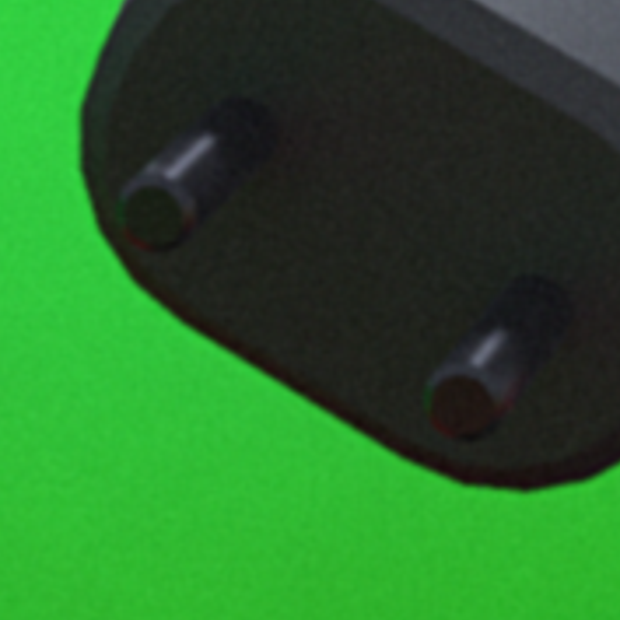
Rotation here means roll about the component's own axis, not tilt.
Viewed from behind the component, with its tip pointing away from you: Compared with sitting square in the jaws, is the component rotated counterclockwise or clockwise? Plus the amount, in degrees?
Counterclockwise, 31°

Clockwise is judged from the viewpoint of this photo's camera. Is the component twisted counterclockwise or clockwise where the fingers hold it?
Clockwise
